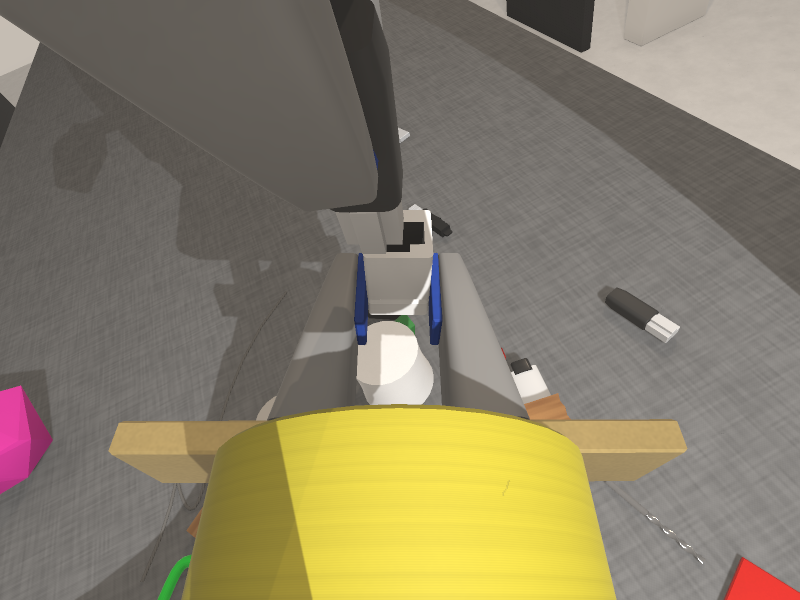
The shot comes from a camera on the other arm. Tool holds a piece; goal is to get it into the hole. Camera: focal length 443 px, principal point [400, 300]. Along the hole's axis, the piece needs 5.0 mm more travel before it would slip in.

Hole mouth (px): [398, 232]
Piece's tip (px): [376, 231]
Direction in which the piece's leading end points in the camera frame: [0.08, 0.39, 0.92]
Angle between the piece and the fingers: 11°
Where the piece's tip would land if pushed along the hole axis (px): [377, 247]
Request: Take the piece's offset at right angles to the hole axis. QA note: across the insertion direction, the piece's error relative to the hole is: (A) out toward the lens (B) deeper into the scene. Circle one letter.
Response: A
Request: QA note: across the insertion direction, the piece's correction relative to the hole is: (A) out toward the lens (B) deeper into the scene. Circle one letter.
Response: B
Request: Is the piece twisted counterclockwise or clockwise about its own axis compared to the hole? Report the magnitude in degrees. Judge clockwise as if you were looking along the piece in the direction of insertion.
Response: 3° clockwise
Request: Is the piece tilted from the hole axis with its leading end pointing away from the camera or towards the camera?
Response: Away
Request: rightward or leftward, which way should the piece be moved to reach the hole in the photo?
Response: rightward
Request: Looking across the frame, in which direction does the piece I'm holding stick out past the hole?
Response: To the left.
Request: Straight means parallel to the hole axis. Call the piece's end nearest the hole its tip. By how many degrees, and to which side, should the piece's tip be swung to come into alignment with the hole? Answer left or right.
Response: 5 degrees, left
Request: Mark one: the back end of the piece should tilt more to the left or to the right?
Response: right
